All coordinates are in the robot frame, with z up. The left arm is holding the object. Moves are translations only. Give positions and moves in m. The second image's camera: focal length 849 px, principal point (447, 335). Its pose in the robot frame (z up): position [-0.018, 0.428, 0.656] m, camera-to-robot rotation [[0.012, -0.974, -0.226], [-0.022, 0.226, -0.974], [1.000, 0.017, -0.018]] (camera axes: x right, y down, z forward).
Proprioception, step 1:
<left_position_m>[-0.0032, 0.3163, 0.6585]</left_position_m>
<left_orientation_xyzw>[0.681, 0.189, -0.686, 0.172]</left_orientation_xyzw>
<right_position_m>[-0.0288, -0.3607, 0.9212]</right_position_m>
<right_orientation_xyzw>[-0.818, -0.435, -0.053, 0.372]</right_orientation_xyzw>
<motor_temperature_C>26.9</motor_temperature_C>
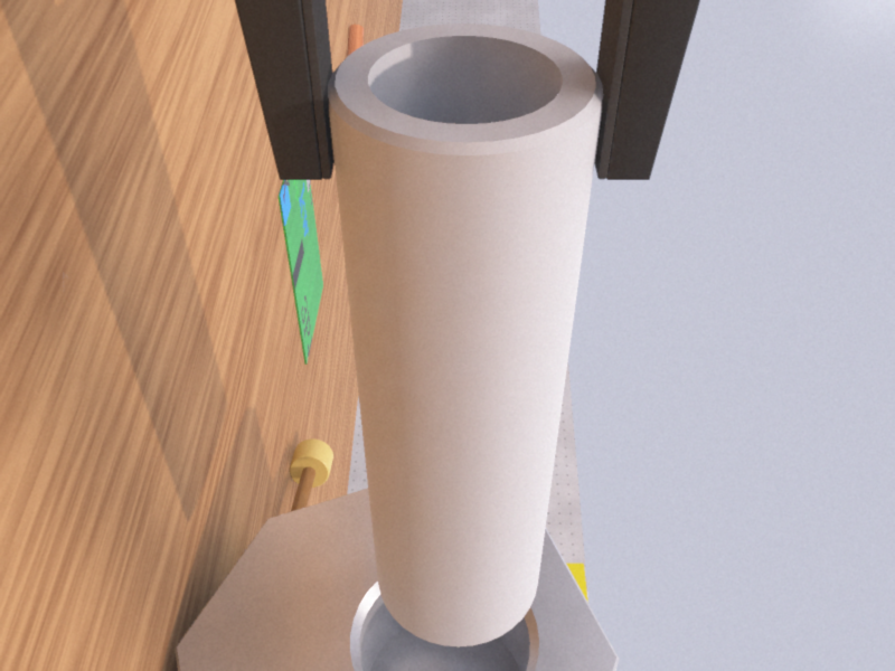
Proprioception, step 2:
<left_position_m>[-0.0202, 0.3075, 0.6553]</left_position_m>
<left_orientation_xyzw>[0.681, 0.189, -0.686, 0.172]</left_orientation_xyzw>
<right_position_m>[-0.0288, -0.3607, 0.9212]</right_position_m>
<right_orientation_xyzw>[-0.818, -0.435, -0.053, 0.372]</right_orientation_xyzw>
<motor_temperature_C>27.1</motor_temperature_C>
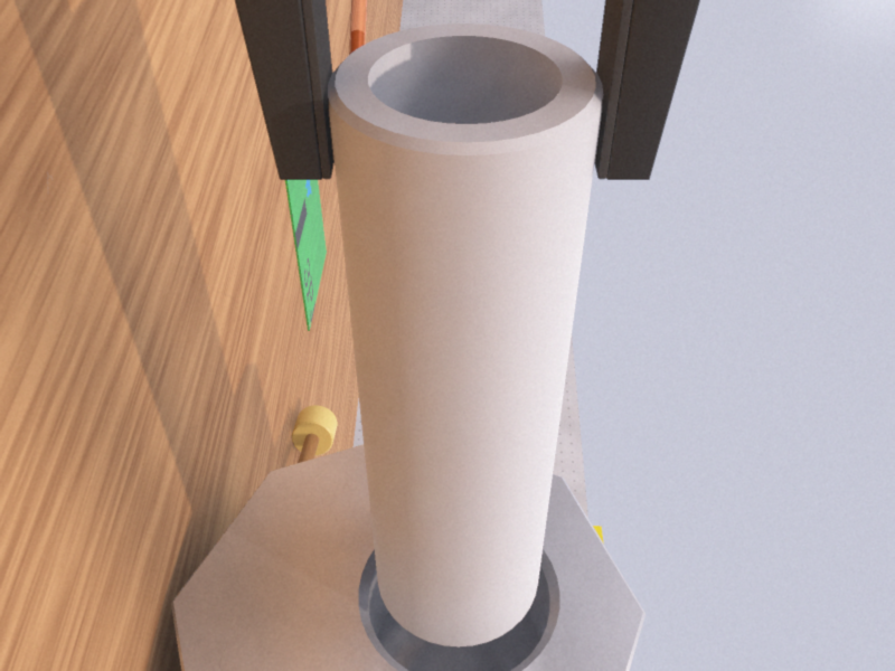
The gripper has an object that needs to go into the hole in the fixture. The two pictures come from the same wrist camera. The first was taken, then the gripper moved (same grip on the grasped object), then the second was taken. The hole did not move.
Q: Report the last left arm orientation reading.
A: [0.681, 0.189, -0.686, 0.172]

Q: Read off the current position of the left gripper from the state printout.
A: [-0.0202, 0.3075, 0.6553]

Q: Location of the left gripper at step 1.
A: [-0.0032, 0.3163, 0.6585]
